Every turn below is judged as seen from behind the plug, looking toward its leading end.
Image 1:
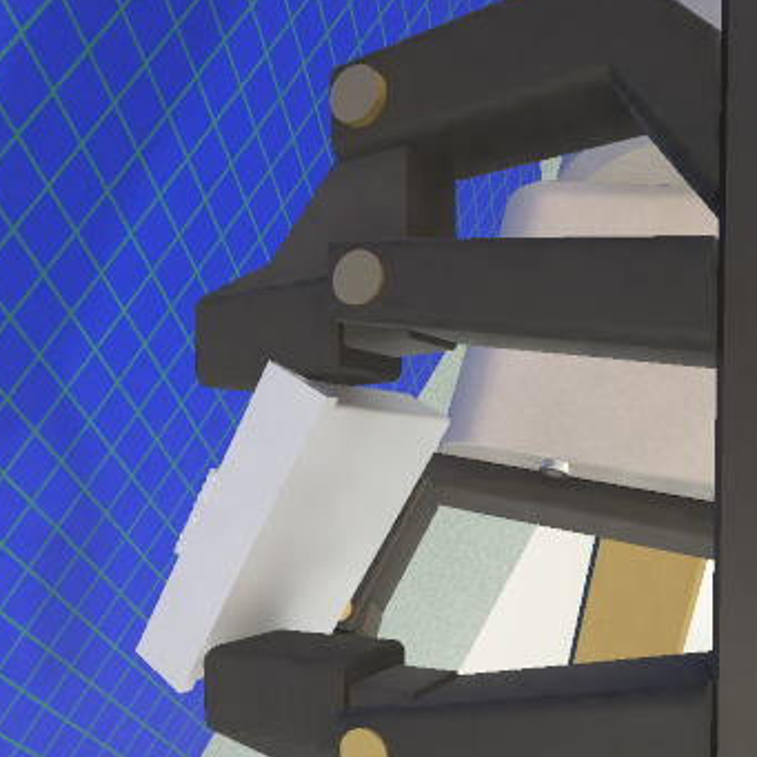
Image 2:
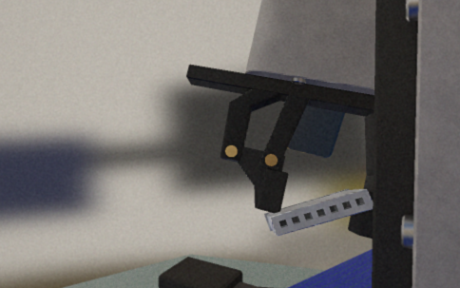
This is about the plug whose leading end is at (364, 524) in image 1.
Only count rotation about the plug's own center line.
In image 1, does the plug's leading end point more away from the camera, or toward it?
away

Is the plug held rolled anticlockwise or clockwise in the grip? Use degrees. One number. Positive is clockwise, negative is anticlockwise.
32
